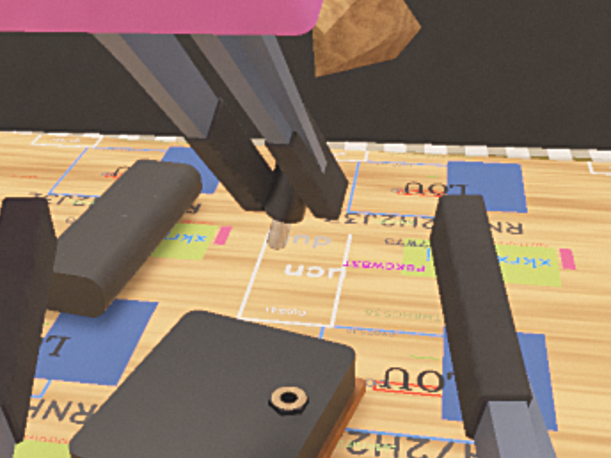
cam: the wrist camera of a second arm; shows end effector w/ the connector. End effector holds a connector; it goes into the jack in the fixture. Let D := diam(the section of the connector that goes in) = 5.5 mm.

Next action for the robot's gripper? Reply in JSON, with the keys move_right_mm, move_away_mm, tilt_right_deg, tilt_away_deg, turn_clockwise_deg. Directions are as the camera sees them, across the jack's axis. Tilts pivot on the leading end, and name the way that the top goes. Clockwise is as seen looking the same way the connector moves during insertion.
{"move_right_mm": 3.1, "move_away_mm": -1.7, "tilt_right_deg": -14, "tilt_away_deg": 1, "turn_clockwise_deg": 0}
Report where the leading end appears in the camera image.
(275, 246)
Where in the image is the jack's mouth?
(288, 397)
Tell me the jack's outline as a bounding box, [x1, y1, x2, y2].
[279, 391, 298, 403]
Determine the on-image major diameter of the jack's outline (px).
19 px
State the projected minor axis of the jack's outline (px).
12 px
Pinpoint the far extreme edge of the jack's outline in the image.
(288, 391)
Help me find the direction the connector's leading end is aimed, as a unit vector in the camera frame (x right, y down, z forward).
[-0.21, 0.82, 0.53]
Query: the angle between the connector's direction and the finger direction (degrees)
46 deg
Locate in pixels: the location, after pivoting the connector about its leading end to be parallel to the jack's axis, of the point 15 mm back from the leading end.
(274, 198)
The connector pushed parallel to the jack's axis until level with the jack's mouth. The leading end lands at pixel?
(278, 394)
